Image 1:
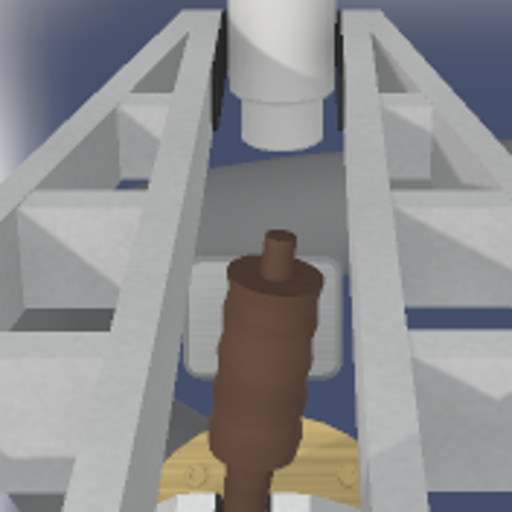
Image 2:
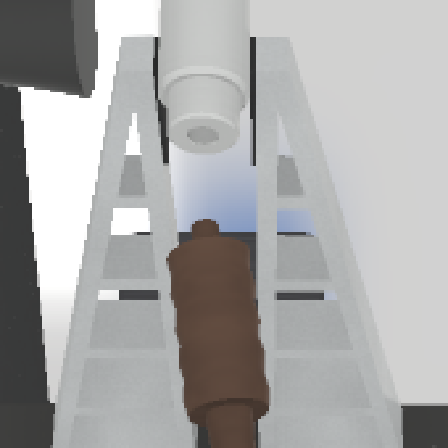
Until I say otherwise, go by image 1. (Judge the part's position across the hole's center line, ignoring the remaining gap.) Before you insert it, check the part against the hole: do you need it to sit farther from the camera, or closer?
Farther

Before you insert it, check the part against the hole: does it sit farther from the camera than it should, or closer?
Closer

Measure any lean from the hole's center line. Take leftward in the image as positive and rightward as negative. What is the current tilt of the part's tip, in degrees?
-7°

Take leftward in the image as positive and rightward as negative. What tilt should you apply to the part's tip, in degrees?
7°
